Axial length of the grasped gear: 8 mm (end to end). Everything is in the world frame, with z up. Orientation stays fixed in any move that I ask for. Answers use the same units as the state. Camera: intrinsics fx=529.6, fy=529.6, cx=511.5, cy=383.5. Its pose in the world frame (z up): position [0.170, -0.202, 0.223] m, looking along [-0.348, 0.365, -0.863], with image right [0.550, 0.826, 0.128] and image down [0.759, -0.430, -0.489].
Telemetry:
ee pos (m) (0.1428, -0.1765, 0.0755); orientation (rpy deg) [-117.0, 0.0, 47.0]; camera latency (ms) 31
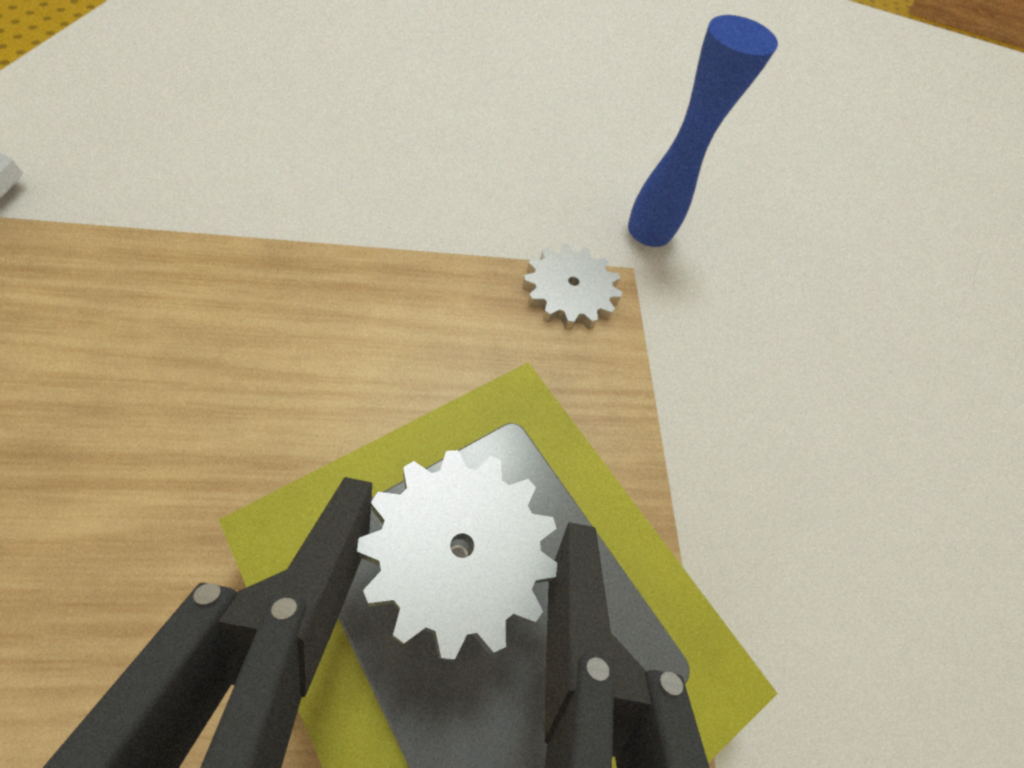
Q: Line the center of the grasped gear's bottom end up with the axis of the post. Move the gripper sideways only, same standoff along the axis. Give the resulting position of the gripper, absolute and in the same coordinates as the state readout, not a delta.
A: (0.1427, -0.1765, 0.0755)
